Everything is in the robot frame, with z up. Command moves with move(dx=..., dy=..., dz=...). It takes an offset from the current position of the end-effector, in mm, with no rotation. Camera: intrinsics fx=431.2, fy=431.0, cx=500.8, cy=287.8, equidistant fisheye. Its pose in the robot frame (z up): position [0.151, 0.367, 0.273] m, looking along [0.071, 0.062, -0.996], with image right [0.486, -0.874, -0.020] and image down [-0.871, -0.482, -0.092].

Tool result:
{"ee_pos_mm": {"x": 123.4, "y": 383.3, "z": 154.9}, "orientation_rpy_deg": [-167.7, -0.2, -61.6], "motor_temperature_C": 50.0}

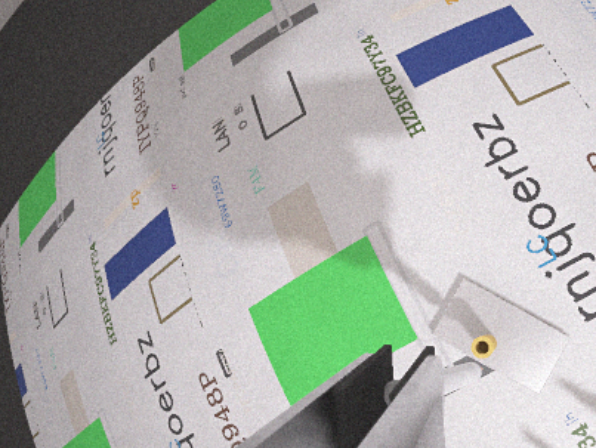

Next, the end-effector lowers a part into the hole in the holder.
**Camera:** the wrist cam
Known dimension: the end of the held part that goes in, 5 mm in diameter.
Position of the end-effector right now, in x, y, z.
{"x": 123.4, "y": 383.3, "z": 154.9}

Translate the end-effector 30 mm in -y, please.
move(dx=0.0, dy=-30.0, dz=0.0)
